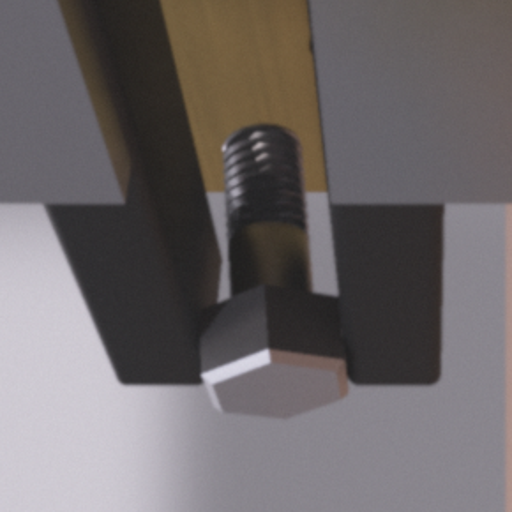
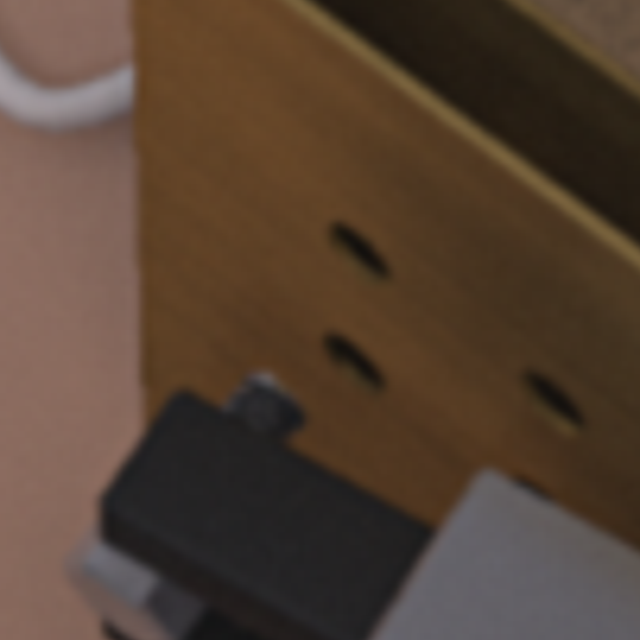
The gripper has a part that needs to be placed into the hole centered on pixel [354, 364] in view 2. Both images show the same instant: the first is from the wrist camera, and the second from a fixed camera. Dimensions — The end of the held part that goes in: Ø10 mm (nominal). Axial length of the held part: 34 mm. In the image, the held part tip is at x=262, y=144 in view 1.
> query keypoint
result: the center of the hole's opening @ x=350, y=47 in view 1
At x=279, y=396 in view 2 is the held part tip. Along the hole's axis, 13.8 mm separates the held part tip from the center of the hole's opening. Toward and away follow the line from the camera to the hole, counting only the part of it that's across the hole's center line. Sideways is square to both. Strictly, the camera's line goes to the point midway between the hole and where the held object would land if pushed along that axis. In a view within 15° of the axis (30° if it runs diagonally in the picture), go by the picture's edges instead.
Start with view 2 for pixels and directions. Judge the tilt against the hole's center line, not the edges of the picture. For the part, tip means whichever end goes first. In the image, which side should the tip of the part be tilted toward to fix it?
Right
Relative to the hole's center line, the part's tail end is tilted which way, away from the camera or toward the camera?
away
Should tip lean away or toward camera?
away
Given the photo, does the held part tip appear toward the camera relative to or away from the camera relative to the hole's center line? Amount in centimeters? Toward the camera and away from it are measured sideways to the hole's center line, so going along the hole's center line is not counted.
toward, 0.99 cm
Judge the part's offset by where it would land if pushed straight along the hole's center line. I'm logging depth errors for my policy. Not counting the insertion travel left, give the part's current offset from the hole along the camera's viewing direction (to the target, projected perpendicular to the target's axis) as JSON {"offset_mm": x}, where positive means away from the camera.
{"offset_mm": -9.9}
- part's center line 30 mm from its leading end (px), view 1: x=276, y=362
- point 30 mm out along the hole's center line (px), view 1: x=344, y=259
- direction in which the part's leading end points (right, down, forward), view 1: [-0.11, -0.89, 0.44]
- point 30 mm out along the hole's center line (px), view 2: x=198, y=529
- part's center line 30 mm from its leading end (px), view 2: x=132, y=586
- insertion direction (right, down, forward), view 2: [0.63, -0.57, 0.53]
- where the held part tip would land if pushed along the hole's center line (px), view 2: x=351, y=320
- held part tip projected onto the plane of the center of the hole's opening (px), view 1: x=267, y=51
